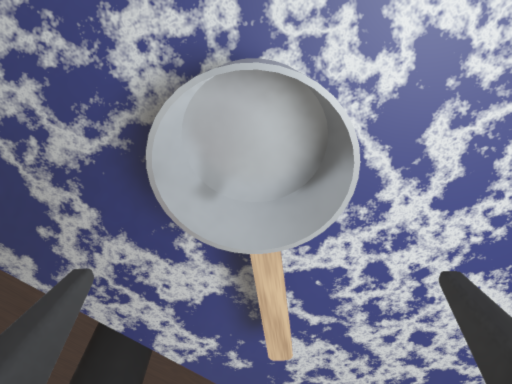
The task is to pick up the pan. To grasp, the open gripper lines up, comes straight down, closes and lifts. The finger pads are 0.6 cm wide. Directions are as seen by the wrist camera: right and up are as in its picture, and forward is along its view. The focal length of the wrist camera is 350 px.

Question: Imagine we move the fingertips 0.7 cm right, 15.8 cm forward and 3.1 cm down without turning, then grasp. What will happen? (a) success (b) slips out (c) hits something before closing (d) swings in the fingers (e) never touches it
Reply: d
